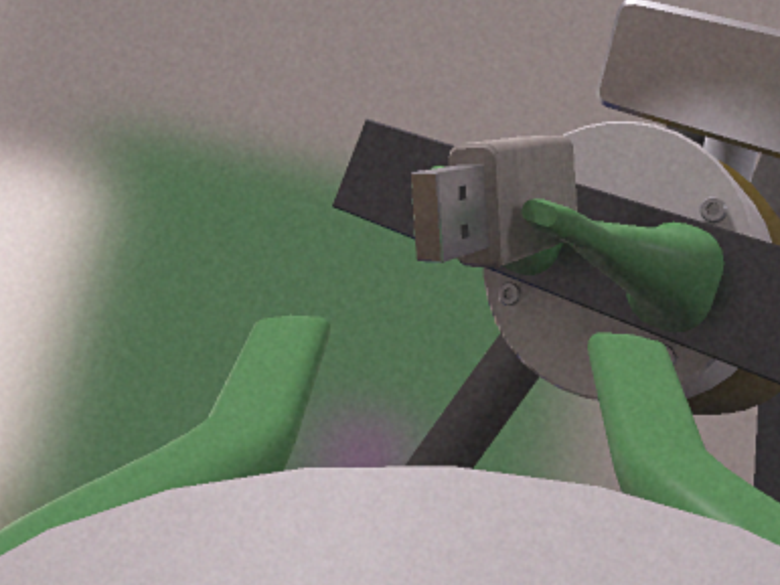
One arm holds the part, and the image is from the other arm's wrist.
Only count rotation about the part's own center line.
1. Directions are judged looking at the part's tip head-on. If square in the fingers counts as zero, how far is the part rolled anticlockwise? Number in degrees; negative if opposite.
16

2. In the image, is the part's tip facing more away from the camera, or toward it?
toward
